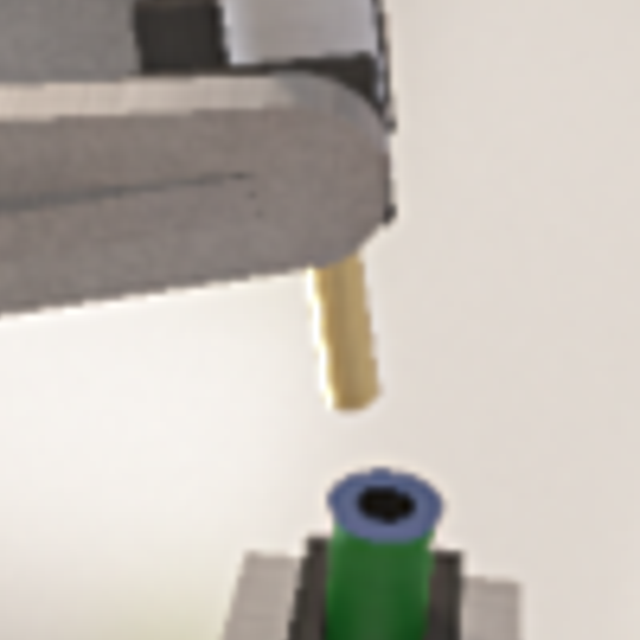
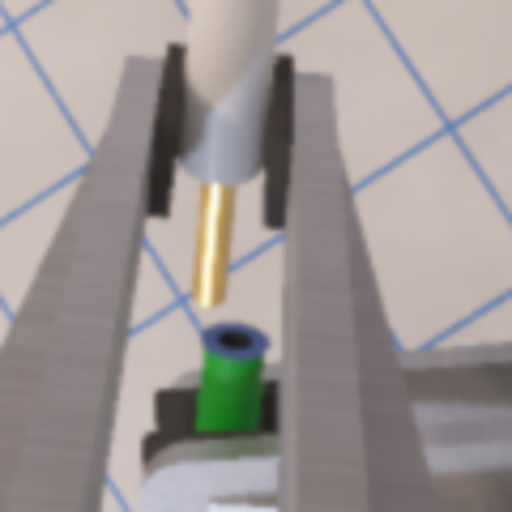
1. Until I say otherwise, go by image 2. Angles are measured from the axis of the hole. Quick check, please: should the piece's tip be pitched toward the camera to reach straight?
Yes

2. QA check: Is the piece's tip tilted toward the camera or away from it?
The tip is tilted 10° away from the camera.

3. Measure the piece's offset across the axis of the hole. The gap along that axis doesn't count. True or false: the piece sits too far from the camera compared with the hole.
False

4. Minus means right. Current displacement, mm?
3 mm

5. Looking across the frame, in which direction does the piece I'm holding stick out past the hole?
To the left.
